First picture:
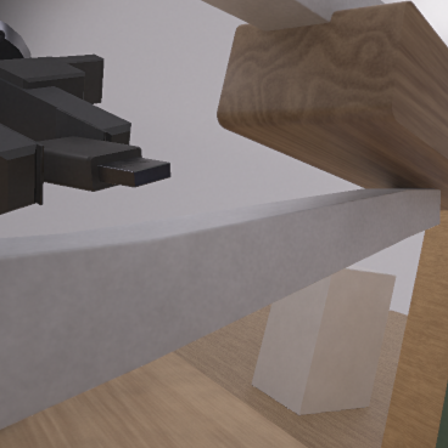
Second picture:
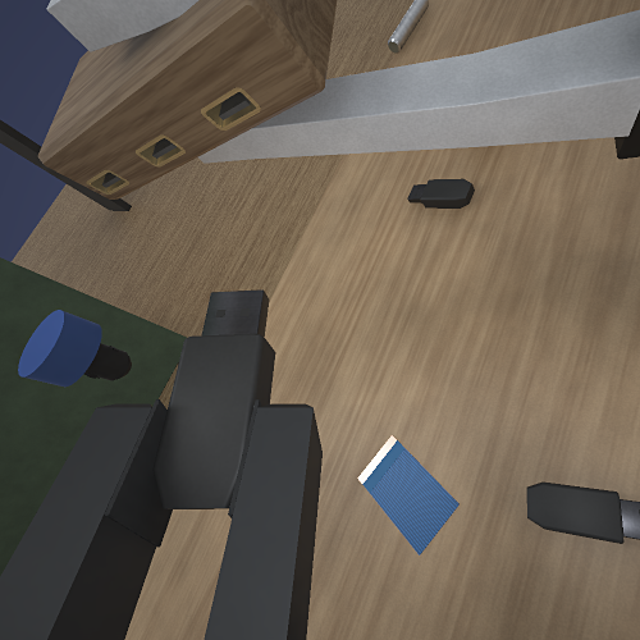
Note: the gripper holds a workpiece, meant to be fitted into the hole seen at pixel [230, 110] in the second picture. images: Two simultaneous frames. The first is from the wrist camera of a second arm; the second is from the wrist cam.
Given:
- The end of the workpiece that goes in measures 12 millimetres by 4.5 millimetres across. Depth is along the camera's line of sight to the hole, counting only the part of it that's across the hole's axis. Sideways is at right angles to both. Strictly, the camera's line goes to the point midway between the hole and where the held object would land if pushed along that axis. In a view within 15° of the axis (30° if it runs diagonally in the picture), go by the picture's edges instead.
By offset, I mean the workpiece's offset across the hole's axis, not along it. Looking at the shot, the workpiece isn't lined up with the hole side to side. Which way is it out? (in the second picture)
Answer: Right

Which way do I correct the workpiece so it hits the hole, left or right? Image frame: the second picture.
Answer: left

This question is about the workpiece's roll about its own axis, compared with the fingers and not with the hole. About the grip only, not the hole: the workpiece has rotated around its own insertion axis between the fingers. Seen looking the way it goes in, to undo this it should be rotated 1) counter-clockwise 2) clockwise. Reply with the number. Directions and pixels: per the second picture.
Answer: 2

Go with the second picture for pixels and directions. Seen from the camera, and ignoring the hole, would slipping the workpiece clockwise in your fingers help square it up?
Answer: Yes

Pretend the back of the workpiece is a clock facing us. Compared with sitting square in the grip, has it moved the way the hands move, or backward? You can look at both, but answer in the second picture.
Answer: It has moved backward, 4°.

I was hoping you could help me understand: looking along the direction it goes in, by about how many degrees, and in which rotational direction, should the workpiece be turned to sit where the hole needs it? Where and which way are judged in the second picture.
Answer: 27° counterclockwise

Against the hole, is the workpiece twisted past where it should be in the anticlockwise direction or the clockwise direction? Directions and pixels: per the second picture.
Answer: clockwise

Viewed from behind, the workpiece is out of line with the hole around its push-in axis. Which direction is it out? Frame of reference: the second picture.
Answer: Clockwise

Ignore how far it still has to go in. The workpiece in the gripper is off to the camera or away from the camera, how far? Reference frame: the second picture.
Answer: Away from the camera, 6 mm.

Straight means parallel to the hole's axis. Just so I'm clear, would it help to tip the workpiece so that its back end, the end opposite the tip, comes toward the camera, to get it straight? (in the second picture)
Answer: No

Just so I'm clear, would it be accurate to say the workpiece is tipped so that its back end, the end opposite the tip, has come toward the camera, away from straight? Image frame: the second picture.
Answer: Yes

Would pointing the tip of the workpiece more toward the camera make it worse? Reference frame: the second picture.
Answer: No
